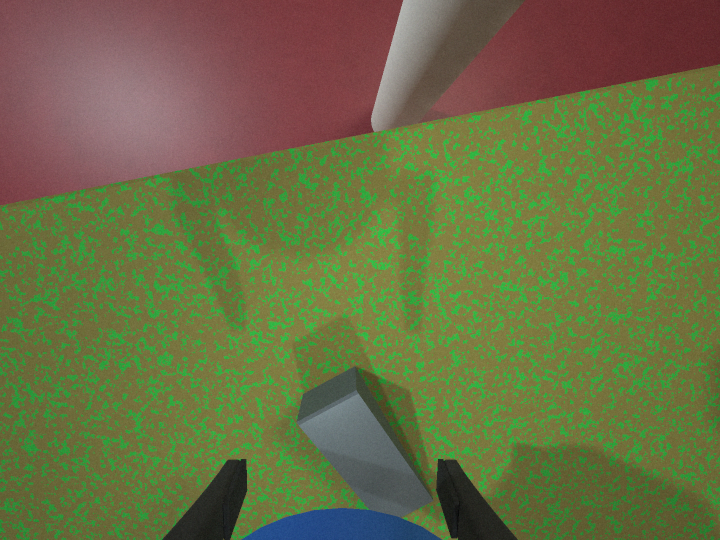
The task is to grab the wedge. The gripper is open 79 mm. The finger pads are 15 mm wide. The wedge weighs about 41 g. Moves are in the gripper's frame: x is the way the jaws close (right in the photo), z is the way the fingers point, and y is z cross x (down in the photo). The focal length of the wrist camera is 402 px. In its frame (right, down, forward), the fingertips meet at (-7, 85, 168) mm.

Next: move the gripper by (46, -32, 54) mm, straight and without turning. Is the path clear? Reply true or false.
false
